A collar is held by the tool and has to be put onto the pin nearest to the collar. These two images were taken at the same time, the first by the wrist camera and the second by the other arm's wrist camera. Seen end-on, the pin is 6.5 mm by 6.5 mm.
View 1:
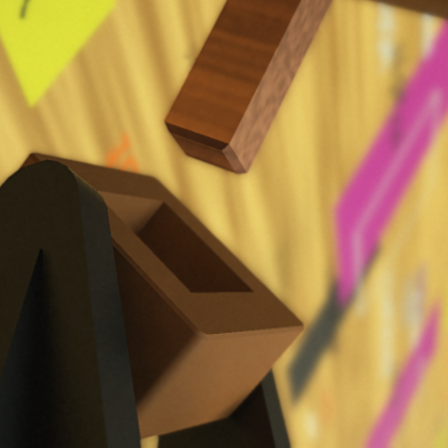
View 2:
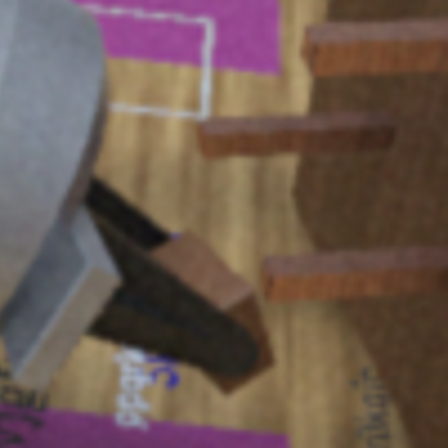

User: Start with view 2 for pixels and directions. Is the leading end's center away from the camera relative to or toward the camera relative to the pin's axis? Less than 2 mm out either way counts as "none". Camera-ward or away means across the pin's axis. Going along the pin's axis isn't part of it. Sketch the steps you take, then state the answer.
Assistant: View 2: leading end at [232, 296], pin at [264, 279]
View 1: leading end at [176, 242], pin at [203, 153]
Let g be the gap along the axis, d the offset away from view 2's camera, and s the offset downward in view 2
s ≈ 2.8 mm
In view 2 it looks 6.1 mm out along the axis: 0.95 g + 0.31 d = 6.1
In view 1 it looks 1.4 mm across the axis (right is positive): -0.9 d - 0.43 s = 1.4
Solving: g = 7.4 mm, d = -2.9 mm
Answer: Toward
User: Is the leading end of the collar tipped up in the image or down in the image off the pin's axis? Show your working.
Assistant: Leading end at [232, 296]
10 mm back along its center line: [189, 324]
If it were straight, that would be at [181, 299]
The difference has a component of 25.5 px down in the image
At about 5.28 px/mm, that's 25.5 / 5.28 = 4.8 mm
Its back end leans asin(4.8 / 10) = 29° that way, so its leading end points up in the image
Answer: Up
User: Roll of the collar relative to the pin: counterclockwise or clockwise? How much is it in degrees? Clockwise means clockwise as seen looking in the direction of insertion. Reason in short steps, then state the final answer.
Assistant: Across its leading end, its midline runs from [200, 265] to [266, 328]
Matched to the pin, that would run from [200, 266] to [266, 327]
So it's rolled about 1° clockwise
Answer: Clockwise, 1°
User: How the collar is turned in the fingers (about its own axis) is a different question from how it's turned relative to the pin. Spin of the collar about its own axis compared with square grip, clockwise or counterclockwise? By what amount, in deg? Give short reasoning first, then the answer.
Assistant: Across its leading end, its midline runs from [200, 265] to [266, 328]
Square in the fingers, that would run from [204, 277] to [262, 316]
So it's rolled about 16° clockwise
Answer: Clockwise, 16°
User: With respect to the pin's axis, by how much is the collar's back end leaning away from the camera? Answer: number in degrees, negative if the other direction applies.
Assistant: -1
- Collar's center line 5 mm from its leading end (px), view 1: [142, 284]
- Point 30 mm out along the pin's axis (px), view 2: [112, 289]
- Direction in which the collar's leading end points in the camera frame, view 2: [0.82, -0.54, 0.17]
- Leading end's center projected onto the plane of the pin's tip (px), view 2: [269, 293]
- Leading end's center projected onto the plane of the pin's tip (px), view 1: [212, 170]
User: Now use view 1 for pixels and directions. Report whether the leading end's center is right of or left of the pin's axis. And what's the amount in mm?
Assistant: Right, 1.4 mm
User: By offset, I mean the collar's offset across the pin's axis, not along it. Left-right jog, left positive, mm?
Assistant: 1.4 mm
